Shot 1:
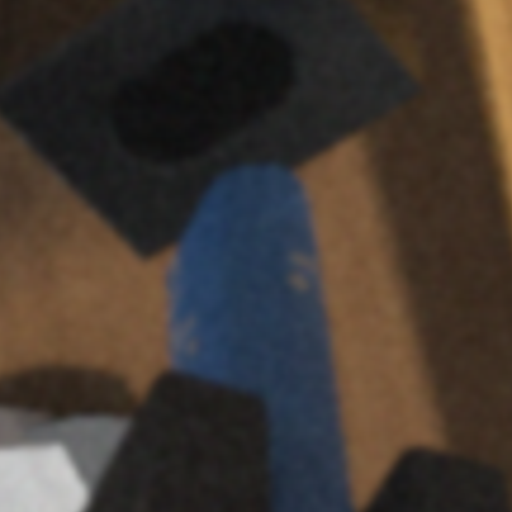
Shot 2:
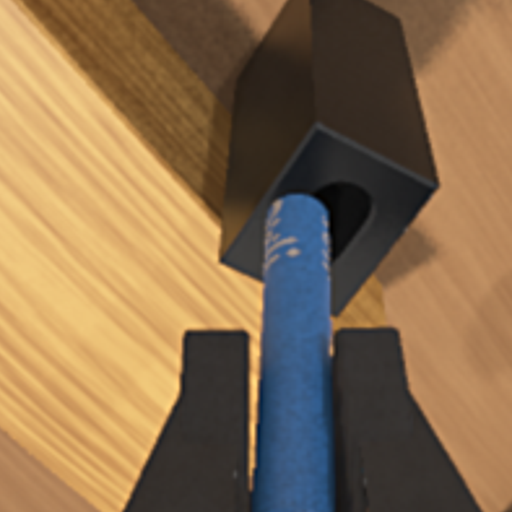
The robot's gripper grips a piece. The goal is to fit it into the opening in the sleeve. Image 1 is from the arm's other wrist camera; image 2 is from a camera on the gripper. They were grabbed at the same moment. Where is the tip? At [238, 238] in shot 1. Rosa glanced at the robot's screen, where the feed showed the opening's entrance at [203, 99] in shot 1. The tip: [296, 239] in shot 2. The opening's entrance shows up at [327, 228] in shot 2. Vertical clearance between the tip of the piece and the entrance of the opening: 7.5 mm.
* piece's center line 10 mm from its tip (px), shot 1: [247, 352]
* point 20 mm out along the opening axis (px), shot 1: [212, 316]
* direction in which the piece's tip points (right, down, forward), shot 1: [-0.03, -0.44, 0.90]
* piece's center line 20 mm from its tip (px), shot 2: [294, 367]
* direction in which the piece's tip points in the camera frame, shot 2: [0.05, -0.38, 0.92]
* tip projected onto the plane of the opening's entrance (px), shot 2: [296, 200]
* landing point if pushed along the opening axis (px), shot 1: [233, 163]

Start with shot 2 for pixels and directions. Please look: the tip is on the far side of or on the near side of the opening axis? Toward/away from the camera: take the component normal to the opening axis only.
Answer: near side

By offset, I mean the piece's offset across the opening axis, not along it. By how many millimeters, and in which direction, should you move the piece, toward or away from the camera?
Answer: 4 mm away from the camera

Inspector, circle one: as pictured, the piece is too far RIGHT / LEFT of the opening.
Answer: Left

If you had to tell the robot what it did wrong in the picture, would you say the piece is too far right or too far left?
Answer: I'd say it's too far left.

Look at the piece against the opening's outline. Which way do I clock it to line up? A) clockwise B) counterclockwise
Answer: A
